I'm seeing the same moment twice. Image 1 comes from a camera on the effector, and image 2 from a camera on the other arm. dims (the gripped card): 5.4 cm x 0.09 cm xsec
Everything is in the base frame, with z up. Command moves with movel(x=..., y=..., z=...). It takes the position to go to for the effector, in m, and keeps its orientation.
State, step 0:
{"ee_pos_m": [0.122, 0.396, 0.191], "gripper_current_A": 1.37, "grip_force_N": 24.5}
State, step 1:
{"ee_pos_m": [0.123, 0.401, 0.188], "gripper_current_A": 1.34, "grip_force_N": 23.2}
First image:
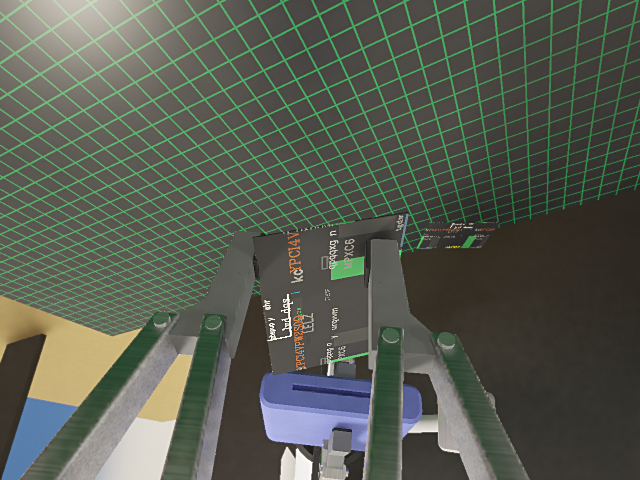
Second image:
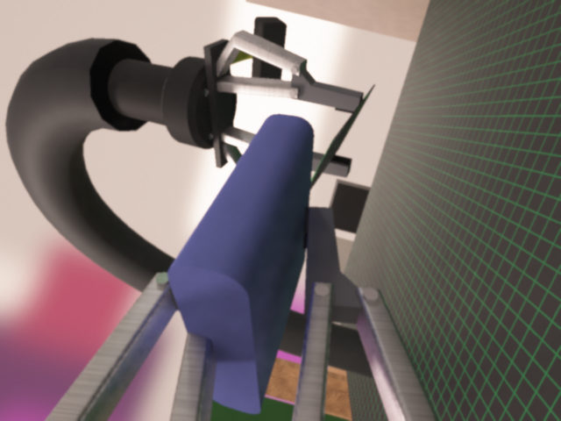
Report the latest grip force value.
23.2 N
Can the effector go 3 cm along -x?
movel(x=0.093, y=0.401, z=0.188)
